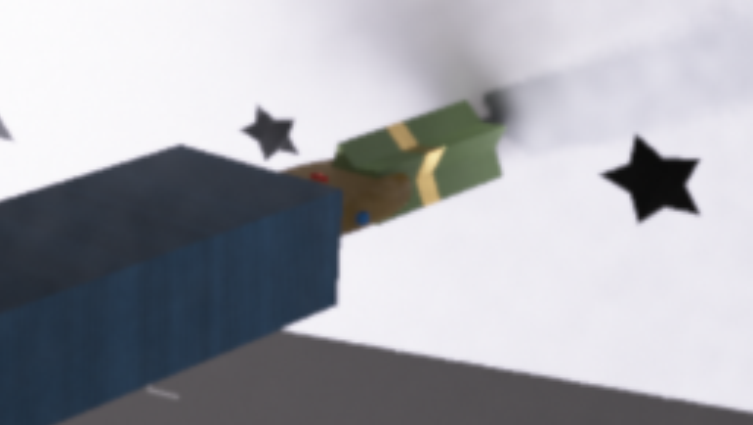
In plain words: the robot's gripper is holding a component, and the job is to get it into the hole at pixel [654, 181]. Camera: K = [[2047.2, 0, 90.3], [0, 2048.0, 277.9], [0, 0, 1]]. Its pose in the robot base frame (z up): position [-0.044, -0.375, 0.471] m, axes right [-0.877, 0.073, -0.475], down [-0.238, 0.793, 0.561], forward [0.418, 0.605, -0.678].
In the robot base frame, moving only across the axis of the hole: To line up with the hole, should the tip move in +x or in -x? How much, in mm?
-x, 13.0 mm

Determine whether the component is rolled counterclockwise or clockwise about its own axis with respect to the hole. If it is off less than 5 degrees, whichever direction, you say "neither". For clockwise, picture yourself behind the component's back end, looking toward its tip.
neither

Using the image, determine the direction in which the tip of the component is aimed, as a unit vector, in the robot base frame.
[-0.28, 0.25, -0.93]

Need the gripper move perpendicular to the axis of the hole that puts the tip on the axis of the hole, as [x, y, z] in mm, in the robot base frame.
[-13.0, 1.0, 0.0]

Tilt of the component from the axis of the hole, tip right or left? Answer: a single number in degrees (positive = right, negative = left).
21

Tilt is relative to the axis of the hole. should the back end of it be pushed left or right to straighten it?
right
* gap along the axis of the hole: 1.6 mm
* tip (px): (475, 143)

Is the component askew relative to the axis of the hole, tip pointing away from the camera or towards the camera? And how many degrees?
away, 8 degrees

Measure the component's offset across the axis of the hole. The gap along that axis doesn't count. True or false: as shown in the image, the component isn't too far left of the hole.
False

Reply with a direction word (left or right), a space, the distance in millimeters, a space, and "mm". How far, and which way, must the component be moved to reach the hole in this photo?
right 12.4 mm
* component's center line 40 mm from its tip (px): (96, 281)

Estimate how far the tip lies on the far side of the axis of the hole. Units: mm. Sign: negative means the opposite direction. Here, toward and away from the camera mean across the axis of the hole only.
3.8

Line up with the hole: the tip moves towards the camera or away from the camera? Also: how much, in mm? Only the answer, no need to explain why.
towards, 3.8 mm
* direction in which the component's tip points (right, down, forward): [0.70, -0.25, 0.66]

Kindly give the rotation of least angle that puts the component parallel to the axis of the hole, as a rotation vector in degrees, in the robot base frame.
[-15, -16, 0]
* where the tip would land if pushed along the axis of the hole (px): (483, 132)
